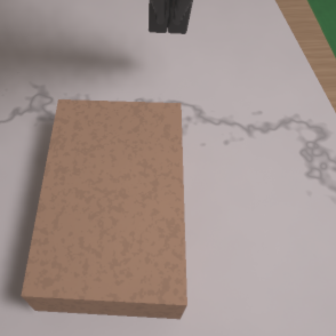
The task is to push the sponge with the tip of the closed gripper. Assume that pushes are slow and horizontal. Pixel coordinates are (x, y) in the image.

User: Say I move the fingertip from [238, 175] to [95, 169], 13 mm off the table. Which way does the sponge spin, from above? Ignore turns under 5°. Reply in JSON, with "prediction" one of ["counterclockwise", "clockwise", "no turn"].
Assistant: {"prediction": "counterclockwise"}
